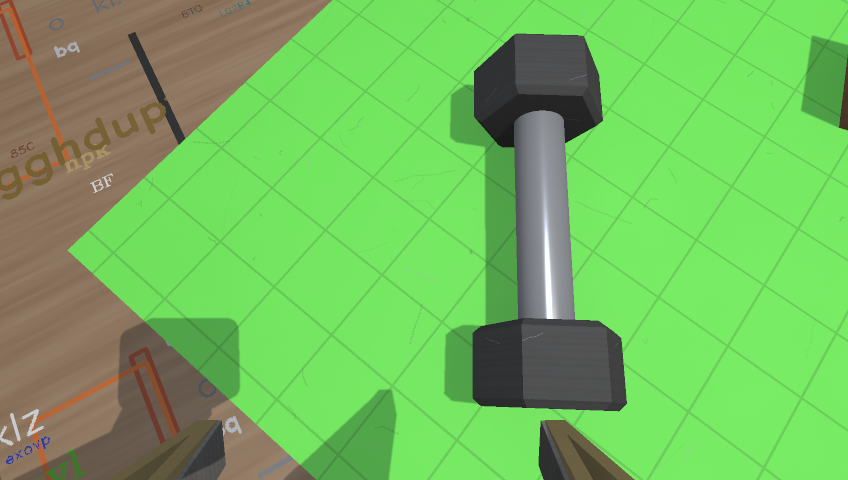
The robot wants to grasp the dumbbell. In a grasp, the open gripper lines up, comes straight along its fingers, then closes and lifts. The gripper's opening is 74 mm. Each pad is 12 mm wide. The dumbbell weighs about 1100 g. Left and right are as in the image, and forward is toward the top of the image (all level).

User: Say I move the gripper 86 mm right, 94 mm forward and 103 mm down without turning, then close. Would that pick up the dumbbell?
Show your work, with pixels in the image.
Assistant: Open fingertips: (505, 220) and (657, 220)
Their height above the table: 15 mm
Way in: clear.
The fingers overlap it by 32 mm from their tips.
Width at the pads: 23 mm
Once gripped, the pads press on it head-on.
Weight: about 1100 g
Center of mass: (542, 219)
The pads can hold that.
Answer: Yes.

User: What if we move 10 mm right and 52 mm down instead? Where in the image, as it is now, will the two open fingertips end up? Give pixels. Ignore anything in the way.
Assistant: (311, 431) and (534, 431)

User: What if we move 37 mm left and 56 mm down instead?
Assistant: (178, 431) and (396, 430)
